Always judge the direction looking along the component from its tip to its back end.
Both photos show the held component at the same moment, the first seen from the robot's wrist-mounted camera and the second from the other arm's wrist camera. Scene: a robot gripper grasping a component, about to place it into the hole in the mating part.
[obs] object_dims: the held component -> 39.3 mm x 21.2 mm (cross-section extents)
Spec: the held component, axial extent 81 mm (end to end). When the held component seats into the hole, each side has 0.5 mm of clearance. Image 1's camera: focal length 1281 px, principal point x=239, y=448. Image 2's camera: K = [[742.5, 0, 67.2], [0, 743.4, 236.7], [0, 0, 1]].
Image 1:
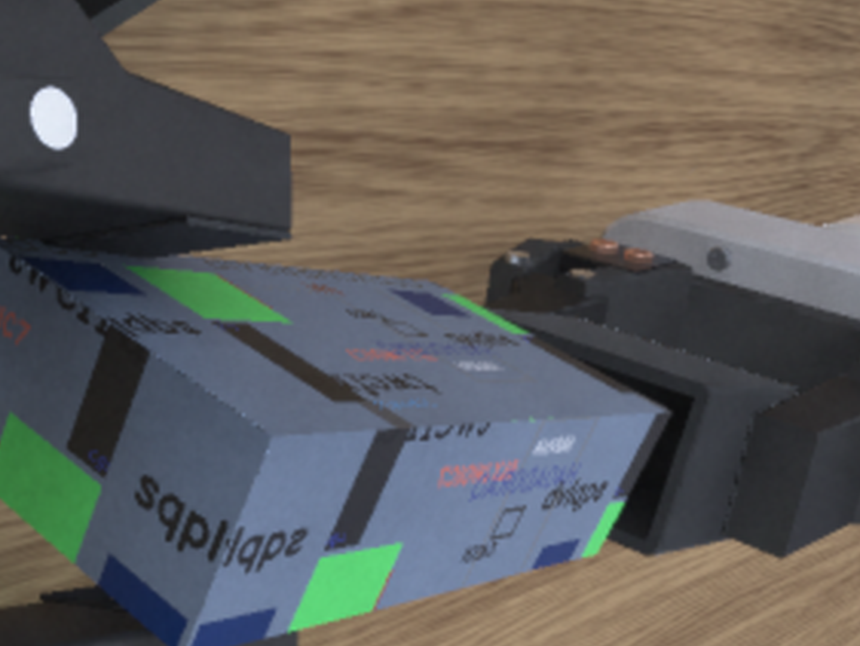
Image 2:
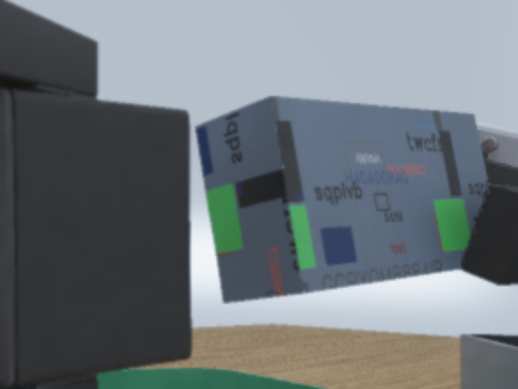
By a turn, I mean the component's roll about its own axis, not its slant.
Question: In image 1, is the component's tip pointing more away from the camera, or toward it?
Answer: Away

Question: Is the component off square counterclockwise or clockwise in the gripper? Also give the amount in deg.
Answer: Counterclockwise, 29.1 degrees
